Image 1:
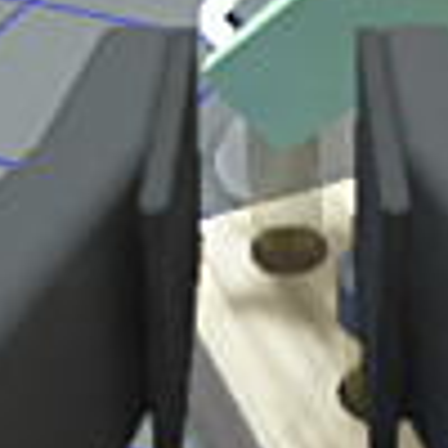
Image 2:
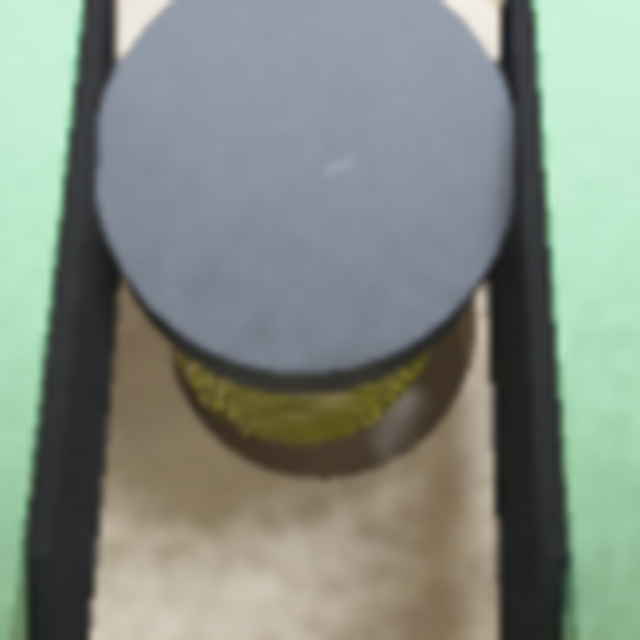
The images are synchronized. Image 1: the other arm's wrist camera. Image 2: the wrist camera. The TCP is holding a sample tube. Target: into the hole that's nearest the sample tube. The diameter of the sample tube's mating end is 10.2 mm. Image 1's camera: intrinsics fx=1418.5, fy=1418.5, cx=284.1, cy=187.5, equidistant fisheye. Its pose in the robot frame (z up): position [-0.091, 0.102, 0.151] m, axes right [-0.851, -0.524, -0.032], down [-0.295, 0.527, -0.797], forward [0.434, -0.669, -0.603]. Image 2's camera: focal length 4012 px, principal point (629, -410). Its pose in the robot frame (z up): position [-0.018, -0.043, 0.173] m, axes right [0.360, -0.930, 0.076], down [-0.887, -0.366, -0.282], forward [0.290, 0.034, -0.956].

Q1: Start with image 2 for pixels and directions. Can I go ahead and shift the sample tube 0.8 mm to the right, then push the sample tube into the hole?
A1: Yes. It's already straight, so go ahead.
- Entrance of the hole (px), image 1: (288, 250)
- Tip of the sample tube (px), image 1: (286, 233)
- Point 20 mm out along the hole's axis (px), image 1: (284, 142)
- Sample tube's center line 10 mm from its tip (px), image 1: (284, 179)
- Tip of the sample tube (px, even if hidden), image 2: (303, 308)
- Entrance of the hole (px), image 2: (322, 319)
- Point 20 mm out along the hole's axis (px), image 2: (324, 255)
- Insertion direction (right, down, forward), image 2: [-0.08, 0.28, 0.96]
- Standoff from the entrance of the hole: 3.9 mm
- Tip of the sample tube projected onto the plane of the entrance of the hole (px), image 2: (303, 319)
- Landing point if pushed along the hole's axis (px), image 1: (287, 253)
